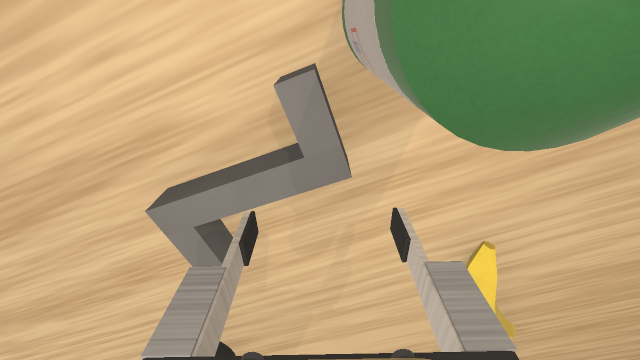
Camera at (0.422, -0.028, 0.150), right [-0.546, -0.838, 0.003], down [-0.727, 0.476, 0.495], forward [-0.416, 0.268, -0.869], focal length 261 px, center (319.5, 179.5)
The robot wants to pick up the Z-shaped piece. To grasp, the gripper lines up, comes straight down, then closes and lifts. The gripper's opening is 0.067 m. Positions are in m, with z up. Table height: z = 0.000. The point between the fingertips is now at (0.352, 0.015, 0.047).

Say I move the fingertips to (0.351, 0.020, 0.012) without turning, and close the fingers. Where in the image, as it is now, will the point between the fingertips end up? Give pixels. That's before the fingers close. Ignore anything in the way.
(317, 189)

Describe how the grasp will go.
A finger hits the Z-shaped piece on the way in.
